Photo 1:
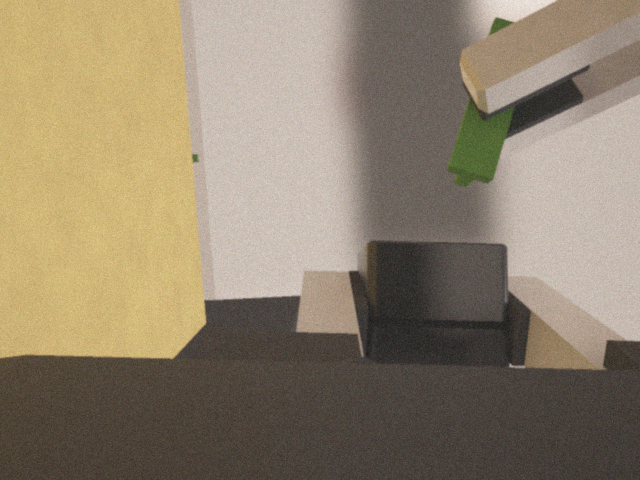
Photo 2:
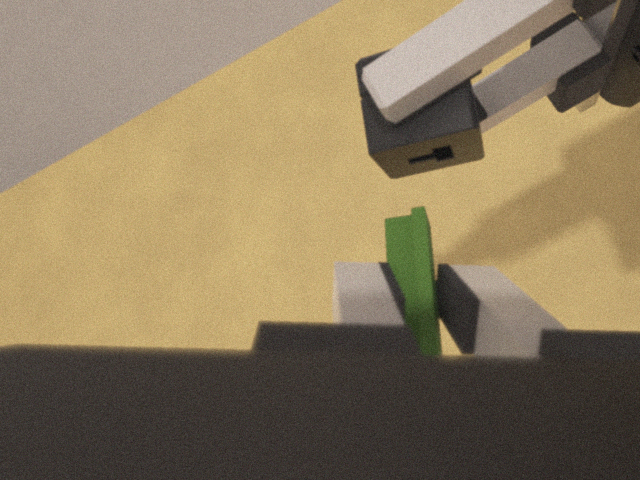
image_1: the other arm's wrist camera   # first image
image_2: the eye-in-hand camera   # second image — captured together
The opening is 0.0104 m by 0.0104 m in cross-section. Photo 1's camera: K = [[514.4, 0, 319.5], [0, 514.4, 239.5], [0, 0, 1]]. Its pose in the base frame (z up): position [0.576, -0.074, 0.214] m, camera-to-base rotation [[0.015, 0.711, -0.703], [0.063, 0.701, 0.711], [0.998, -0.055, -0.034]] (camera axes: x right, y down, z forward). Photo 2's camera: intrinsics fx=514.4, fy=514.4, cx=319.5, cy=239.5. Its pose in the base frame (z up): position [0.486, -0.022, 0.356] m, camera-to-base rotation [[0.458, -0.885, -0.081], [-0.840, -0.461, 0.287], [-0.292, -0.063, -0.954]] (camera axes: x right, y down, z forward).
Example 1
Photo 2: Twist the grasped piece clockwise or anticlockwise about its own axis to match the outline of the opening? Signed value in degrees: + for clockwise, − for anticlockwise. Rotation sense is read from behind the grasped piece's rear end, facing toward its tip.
-3
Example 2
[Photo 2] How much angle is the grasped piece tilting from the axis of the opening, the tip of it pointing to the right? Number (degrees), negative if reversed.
4
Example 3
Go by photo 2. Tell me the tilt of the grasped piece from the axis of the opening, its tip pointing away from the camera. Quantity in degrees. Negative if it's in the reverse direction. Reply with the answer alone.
17
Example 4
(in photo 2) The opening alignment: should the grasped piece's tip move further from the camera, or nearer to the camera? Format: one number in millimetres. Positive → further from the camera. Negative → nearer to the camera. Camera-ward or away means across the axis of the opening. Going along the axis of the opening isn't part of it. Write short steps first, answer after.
Photo 2: tip at (406, 218), opening at (429, 157)
Photo 1: tip at (465, 180), opening at (424, 249)
Let g be the gap along the axis, d the offset away from photo 2's camera, and s the offset to the right in photo 2
s ≈ -7.5 mm
In photo 2 it looks 12.1 mm out along the axis: 0.95 g + 0.3 d + 0.01 s = 12.1
In photo 1 it looks 8.5 mm across the axis (right is positive): -1.0 d + 0.08 s = 8.5
Solving: g = 15.7 mm, d = -9.1 mm
Answer: 9.1
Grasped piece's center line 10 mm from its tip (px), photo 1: (478, 138)
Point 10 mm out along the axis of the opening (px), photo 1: (424, 199)
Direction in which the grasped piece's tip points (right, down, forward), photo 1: [-0.32, 0.94, -0.15]
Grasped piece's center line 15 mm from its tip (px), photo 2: (411, 281)
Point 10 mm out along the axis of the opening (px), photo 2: (436, 196)
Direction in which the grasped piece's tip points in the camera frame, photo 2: [0.01, -0.90, 0.44]
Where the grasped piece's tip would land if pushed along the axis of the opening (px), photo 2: (395, 151)
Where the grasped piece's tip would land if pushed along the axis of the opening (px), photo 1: (465, 253)
